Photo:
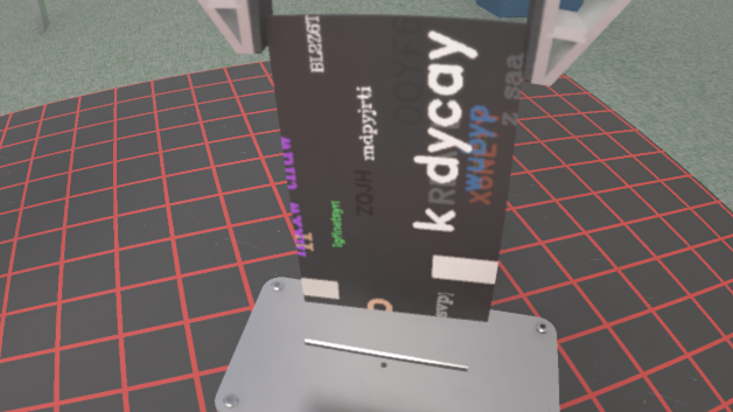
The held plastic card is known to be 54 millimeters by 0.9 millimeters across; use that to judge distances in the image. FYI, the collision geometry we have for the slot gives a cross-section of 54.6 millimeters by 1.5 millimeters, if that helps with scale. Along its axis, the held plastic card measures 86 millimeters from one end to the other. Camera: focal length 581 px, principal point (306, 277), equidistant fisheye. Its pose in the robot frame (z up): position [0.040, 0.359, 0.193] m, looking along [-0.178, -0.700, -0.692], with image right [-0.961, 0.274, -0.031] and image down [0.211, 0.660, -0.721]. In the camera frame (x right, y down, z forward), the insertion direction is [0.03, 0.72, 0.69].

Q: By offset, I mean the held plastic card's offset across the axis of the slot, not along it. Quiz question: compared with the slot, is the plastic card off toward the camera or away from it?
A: Toward it
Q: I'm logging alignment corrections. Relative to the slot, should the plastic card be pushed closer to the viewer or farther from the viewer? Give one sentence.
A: It should be pushed farther from the viewer.
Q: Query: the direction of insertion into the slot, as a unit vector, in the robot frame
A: [0.00, 0.00, -1.00]
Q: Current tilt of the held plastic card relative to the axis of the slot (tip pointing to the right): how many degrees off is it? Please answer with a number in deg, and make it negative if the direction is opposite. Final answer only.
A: 4
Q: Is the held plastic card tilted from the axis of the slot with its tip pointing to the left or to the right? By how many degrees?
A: right, 4°
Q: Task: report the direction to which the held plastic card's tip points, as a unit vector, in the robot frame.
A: [-0.06, 0.03, -1.00]
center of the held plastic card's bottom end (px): (395, 311)
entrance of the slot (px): (385, 356)
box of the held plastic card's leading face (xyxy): [309, 300, 483, 322]
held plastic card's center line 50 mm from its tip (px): (395, 162)
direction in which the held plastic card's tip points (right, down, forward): [0.10, 0.73, 0.68]
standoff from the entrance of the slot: 26.8 mm
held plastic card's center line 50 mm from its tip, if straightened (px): (410, 164)
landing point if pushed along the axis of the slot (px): (388, 367)
